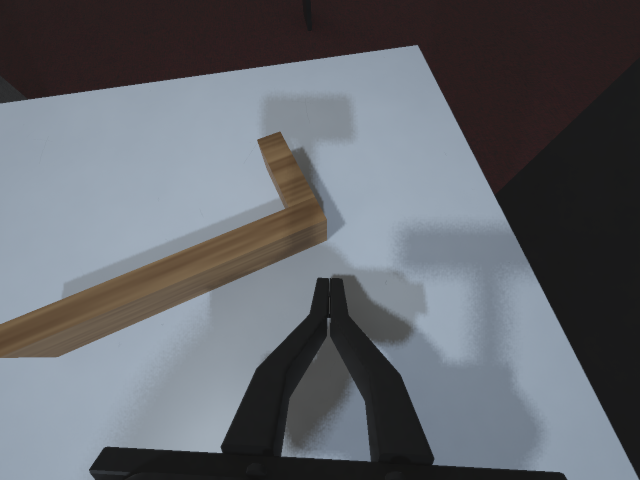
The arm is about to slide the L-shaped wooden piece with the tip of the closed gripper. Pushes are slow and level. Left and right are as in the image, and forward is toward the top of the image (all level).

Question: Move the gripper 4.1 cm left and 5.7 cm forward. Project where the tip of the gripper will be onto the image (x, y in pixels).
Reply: [264, 201]

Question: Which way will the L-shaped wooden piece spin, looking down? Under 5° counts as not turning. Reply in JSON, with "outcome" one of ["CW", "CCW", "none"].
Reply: {"outcome": "CCW"}

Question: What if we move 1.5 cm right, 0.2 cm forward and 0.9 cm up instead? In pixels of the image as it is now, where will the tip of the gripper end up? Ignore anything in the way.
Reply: [358, 281]

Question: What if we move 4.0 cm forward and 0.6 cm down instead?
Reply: [328, 228]
